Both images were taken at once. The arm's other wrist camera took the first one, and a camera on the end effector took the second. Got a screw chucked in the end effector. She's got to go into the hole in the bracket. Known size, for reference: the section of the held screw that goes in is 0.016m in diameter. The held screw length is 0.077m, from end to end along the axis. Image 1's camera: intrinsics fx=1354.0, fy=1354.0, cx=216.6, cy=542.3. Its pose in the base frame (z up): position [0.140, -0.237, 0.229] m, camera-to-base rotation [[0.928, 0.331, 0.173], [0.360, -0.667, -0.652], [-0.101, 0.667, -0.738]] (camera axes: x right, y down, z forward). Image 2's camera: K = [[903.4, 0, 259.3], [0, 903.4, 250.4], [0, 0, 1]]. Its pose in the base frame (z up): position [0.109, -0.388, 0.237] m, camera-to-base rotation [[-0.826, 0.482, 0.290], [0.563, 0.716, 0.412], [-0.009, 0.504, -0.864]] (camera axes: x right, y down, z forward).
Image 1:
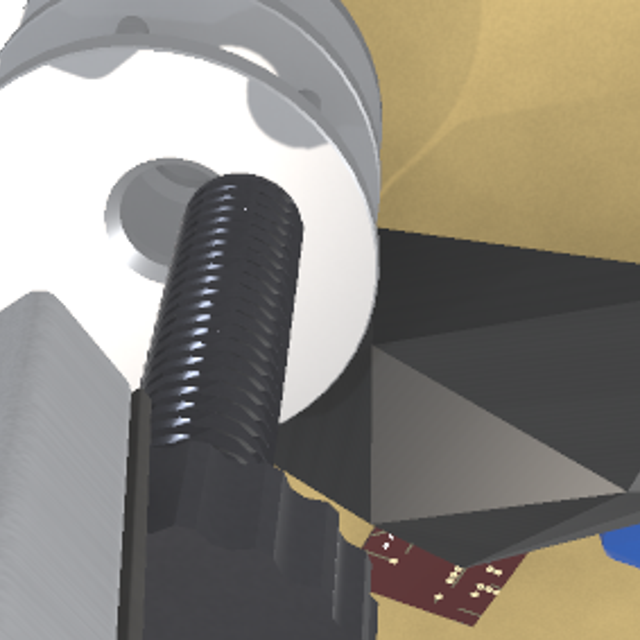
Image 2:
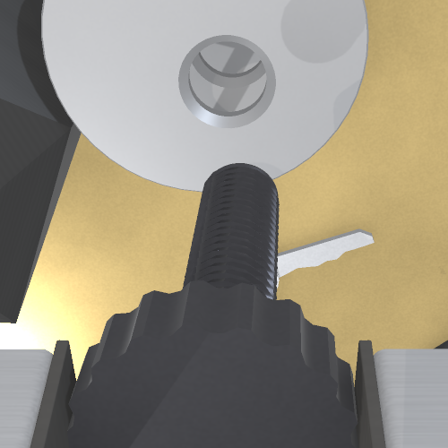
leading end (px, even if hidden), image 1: [243, 225]
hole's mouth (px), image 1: [174, 224]
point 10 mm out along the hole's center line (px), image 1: [166, 258]
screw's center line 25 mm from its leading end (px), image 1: [221, 338]
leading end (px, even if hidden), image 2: [240, 196]
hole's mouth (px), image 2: [227, 82]
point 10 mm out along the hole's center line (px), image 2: [225, 99]
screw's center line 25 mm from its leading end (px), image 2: [233, 255]
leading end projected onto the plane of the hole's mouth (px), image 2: [243, 153]
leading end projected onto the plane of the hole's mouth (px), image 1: [256, 150]

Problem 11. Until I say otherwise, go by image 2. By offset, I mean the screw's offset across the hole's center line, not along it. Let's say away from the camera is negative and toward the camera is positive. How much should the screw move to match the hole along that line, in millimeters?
+16.2 mm

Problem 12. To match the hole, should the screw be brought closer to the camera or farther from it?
Closer

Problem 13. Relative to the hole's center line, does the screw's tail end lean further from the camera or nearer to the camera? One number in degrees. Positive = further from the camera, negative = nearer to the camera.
-1.6

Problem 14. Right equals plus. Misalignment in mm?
4.9 mm

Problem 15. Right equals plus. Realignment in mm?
-4.9 mm

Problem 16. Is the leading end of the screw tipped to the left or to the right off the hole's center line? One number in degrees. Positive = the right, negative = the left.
1.4
